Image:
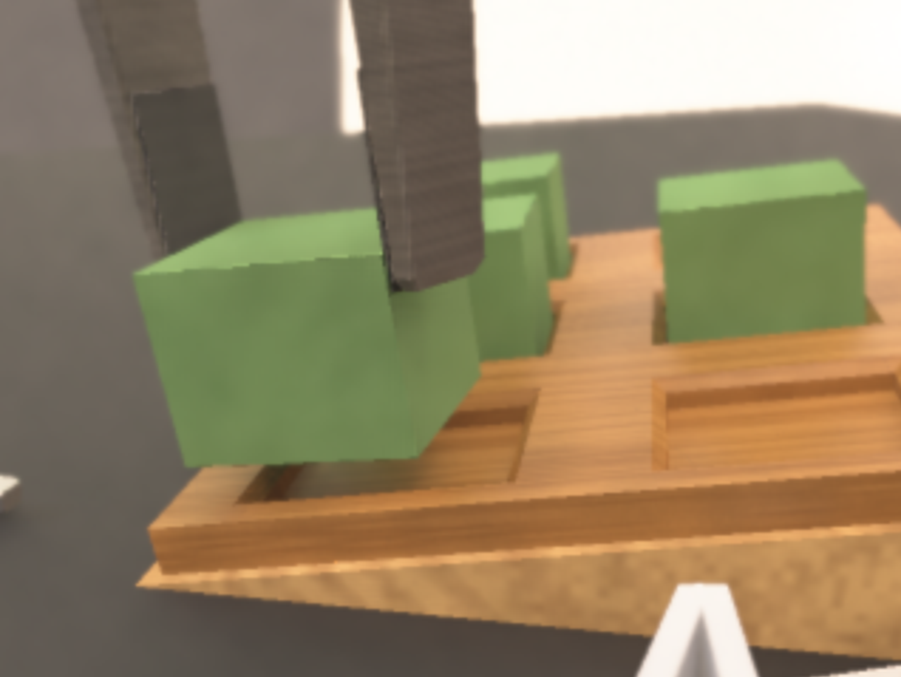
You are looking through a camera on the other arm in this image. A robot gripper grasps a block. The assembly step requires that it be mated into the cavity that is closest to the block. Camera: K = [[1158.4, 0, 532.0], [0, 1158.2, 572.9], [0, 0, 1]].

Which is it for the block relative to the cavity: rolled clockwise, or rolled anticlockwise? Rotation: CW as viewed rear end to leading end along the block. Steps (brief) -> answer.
Across its leading end, its midline runs from (238, 424) to (452, 414)
Matched to the cavity, that would run from (233, 429) to (455, 409)
So it's rolled about 7° clockwise
Final answer: clockwise
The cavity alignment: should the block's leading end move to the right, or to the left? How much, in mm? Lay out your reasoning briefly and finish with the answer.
Leading end at (342, 419), cavity at (399, 441)
Gap along the axis ≈ 4.4 mm
Pushed straight in, it lands at (349, 451)
Its miss has a component of 51.3 px to the left
Scale that way ≈ 7.65 px/mm
Offset = 51.3 / 7.65 = 6.7 mm
Final answer: 6.7 mm right
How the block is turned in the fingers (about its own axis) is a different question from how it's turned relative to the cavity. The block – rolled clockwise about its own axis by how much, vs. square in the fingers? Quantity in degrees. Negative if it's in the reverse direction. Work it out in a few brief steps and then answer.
Across its leading end, its midline runs from (238, 424) to (452, 414)
Square in the fingers, that would run from (267, 407) to (427, 432)
So it's rolled about 25° anticlockwise
Final answer: -25
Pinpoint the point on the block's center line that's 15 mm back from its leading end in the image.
(318, 304)
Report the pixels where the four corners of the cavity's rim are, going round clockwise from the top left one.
(317, 412), (527, 393), (501, 477), (251, 498)
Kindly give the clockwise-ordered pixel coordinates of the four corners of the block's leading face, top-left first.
(186, 468), (282, 388), (481, 376), (418, 458)
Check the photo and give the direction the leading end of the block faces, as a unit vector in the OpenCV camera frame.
[0.12, 0.89, 0.45]
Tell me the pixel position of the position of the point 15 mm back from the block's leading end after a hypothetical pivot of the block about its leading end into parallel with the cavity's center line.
(318, 304)
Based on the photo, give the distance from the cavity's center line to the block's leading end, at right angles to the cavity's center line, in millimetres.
6.7
